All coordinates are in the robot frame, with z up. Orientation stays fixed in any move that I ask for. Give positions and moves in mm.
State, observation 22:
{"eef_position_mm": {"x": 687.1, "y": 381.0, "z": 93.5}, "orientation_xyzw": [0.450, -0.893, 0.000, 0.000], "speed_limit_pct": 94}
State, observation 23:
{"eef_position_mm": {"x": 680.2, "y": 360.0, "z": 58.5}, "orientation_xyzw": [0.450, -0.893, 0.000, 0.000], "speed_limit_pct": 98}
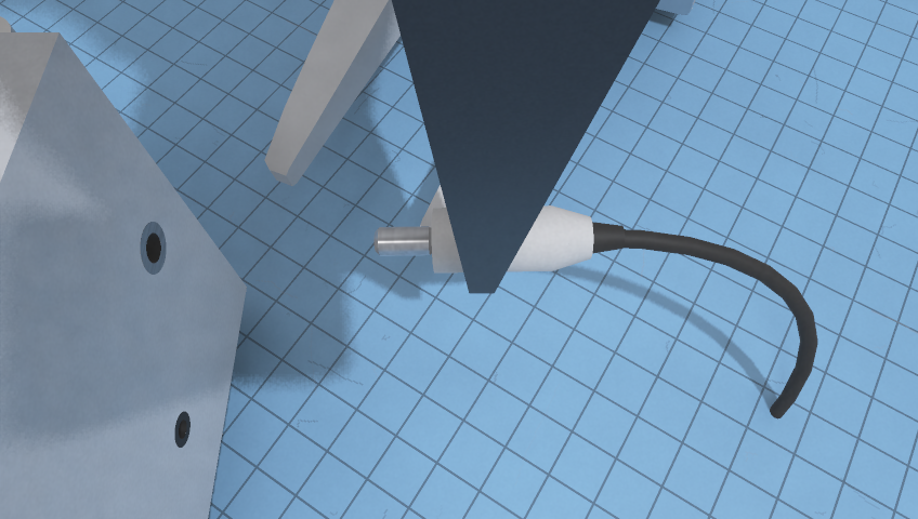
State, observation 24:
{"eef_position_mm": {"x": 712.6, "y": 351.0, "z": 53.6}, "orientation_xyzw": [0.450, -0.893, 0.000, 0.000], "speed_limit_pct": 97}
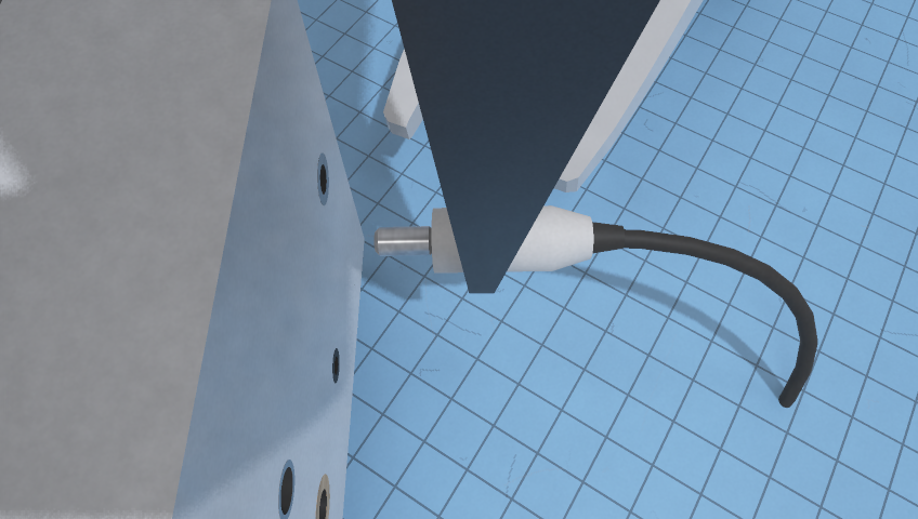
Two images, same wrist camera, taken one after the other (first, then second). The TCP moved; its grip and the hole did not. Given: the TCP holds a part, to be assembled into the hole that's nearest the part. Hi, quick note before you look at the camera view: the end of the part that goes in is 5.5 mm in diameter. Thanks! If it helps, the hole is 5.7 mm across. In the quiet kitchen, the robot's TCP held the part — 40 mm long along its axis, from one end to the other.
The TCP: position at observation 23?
{"x": 680.2, "y": 360.0, "z": 58.5}
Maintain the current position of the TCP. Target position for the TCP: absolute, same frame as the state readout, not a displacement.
{"x": 712.6, "y": 351.0, "z": 53.6}
